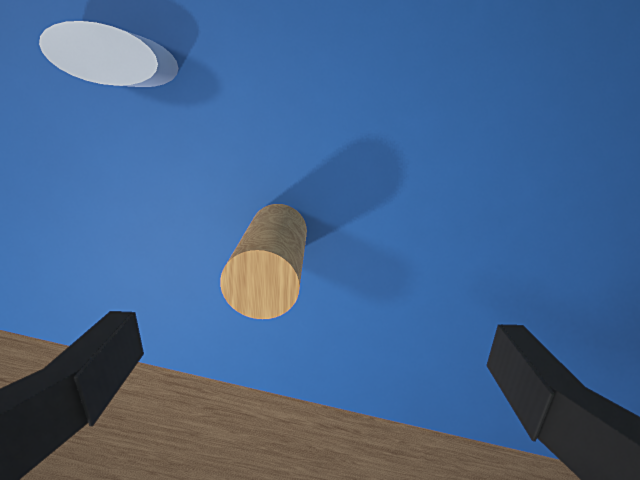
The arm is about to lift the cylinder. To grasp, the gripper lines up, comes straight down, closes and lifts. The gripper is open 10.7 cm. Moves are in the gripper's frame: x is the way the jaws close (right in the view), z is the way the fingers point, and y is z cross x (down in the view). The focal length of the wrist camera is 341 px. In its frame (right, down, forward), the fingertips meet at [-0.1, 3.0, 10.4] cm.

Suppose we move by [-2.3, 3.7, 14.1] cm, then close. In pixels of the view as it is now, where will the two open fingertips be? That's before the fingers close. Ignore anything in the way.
[214, 250] and [360, 256]

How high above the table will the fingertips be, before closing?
6.1 cm

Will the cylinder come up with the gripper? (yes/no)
yes

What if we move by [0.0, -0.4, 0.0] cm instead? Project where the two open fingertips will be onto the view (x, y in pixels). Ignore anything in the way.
[137, 322] and [494, 334]
